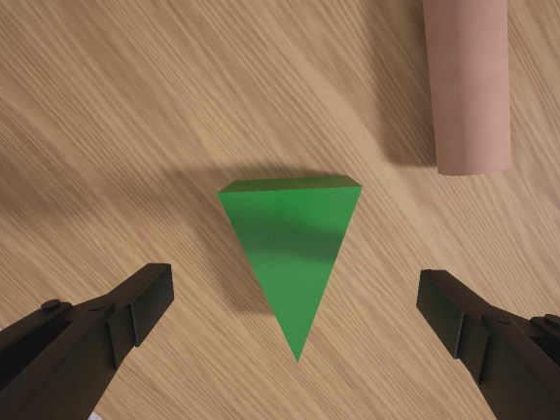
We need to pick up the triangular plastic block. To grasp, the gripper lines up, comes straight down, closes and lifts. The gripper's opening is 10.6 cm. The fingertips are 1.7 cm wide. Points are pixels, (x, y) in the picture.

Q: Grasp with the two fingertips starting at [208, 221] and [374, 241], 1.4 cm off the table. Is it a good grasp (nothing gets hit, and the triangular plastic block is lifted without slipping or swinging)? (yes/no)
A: yes
